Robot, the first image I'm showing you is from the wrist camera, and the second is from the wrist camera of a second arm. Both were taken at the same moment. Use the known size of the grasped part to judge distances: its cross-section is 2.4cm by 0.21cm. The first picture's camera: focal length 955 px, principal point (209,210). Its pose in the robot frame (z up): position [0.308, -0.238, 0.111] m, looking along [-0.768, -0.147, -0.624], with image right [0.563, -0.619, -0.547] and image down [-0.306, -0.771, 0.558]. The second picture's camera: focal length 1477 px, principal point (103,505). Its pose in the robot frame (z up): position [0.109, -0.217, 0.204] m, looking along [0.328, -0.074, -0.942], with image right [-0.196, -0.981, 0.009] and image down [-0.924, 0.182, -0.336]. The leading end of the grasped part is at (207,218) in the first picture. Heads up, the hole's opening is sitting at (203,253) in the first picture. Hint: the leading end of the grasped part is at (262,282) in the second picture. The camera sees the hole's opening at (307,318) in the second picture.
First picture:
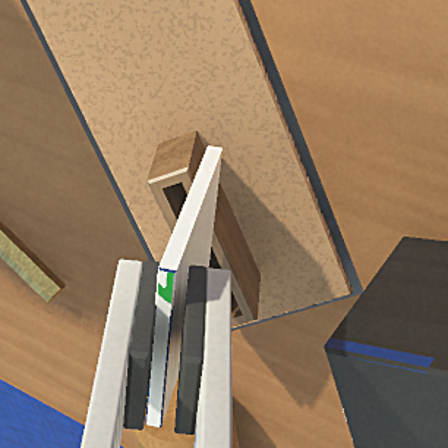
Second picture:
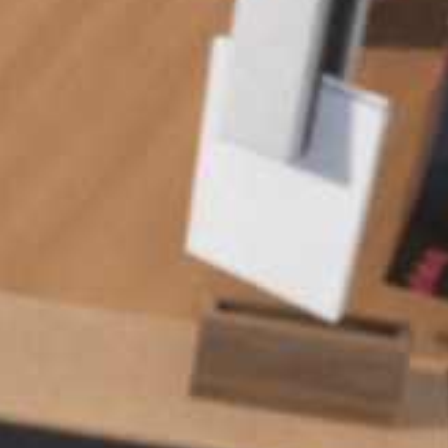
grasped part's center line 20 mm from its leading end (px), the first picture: (180,295)
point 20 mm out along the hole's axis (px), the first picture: (190,329)
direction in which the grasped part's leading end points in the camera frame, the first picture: [0.18, -0.49, 0.85]
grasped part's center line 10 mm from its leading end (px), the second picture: (273,221)
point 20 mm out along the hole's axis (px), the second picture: (336,185)
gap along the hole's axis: 2.4 mm
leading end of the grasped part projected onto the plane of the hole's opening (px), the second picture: (259,297)
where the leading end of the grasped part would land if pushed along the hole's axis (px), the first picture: (208,210)
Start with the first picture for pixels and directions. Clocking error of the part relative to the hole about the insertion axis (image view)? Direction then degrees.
CW 28 deg
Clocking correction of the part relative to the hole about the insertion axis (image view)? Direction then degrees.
CCW 28 deg
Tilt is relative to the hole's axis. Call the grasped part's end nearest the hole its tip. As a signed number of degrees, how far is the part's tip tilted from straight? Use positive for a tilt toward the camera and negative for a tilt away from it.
+3°
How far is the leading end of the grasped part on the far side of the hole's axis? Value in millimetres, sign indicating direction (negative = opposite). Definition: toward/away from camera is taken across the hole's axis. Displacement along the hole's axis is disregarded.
-7.6
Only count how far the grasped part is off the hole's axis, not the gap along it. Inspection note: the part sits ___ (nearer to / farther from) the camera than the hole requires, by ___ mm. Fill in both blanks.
Nearer to, 7.6 mm
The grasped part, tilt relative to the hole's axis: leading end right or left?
right
